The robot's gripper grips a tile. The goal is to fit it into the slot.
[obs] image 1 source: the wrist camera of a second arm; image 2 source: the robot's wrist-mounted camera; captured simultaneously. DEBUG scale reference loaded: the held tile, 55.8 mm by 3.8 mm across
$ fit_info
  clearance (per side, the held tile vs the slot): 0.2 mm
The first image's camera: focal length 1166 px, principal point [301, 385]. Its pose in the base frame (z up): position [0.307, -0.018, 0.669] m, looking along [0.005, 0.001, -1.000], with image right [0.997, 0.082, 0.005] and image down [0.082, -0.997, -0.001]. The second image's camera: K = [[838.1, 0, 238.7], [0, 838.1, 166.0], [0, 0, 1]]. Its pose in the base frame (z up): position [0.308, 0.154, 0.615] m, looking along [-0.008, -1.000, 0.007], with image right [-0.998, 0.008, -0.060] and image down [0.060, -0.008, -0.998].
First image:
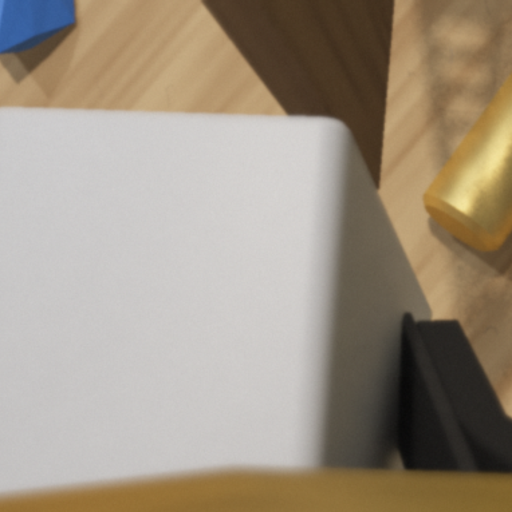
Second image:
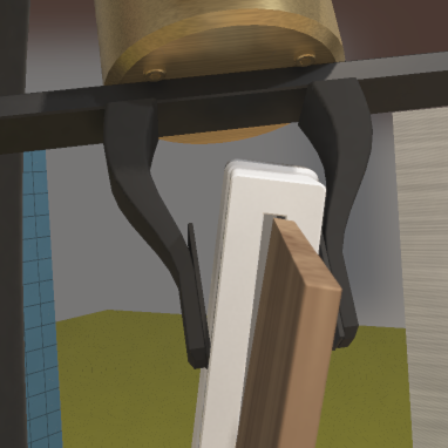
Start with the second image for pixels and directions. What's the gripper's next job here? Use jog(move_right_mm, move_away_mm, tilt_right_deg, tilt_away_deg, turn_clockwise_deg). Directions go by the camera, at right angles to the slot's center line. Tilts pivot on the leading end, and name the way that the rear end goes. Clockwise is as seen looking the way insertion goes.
jog(0.1, 0.8, 0, 0, -3)
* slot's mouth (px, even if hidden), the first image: [289, 244]
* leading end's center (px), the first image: [302, 107]
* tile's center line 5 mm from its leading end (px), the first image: [307, 43]
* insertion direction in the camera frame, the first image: [-0.08, 1.00, -0.05]
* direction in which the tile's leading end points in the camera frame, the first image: [-0.08, 1.00, -0.05]
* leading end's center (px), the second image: [258, 372]
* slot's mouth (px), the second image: [257, 360]
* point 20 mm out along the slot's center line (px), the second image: [261, 392]
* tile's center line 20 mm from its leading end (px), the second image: [262, 409]
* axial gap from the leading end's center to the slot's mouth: 11 mm
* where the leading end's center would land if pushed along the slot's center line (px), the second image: [256, 356]
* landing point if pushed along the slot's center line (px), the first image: [291, 243]
